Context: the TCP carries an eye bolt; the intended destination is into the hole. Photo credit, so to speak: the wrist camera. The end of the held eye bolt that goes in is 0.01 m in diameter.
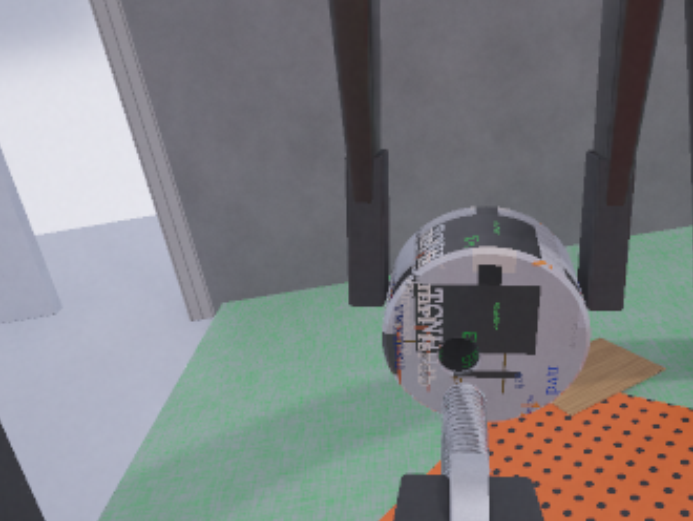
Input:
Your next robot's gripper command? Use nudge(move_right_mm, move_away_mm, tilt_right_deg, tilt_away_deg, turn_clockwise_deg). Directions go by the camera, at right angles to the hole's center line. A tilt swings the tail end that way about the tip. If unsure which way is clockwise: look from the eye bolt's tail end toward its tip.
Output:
nudge(-1.1, -2.5, 0, 0, 0)
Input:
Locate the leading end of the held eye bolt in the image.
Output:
(464, 399)
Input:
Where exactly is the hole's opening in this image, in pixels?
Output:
(458, 356)
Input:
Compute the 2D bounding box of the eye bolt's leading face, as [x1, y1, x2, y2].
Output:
[443, 382, 485, 416]
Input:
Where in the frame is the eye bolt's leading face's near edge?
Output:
(463, 382)
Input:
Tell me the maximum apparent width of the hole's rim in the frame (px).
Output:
42 px
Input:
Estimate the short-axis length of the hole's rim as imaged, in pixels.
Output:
35 px
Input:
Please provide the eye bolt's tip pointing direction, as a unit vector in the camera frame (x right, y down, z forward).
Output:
[0.05, -0.47, 0.88]
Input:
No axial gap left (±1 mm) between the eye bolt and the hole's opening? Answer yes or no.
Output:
No
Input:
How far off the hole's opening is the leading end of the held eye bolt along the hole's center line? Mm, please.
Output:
13.5 mm
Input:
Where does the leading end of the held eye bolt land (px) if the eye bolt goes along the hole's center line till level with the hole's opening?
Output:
(463, 365)
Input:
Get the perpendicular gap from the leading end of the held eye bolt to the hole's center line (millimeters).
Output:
2.7 mm
